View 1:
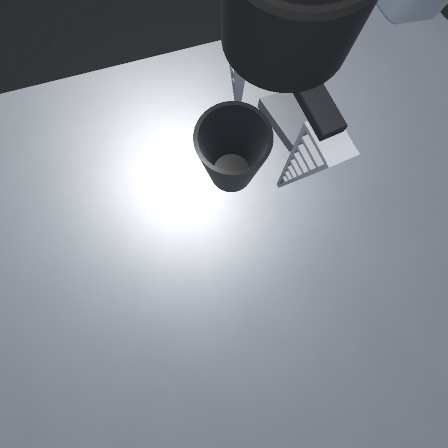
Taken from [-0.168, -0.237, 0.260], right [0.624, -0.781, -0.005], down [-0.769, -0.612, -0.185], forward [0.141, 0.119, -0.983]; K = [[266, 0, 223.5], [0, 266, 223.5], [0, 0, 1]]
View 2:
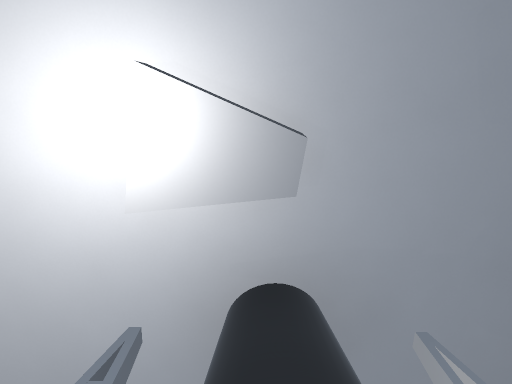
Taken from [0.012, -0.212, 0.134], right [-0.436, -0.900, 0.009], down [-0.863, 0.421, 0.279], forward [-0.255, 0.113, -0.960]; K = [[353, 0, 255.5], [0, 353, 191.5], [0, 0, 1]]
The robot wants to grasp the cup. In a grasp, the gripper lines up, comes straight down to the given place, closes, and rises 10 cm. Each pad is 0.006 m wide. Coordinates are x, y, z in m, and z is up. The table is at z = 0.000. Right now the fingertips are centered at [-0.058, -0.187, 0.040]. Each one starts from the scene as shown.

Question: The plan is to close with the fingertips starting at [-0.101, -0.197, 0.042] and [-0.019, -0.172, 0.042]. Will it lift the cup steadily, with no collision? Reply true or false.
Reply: false

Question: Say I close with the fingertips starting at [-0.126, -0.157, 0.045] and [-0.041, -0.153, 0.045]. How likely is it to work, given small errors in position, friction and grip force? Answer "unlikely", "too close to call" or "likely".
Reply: unlikely

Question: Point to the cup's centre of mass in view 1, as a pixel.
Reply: [232, 157]

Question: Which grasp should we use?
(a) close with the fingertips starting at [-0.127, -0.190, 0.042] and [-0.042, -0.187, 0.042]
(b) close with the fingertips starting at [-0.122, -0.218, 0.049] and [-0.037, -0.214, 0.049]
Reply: (a)

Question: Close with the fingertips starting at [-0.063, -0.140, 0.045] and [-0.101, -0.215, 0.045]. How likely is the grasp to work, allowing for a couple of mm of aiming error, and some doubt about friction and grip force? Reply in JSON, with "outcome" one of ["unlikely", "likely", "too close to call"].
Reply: {"outcome": "likely"}

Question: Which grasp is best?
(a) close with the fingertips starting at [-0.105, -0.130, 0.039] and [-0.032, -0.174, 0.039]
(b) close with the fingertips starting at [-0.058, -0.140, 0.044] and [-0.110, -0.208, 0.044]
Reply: (b)
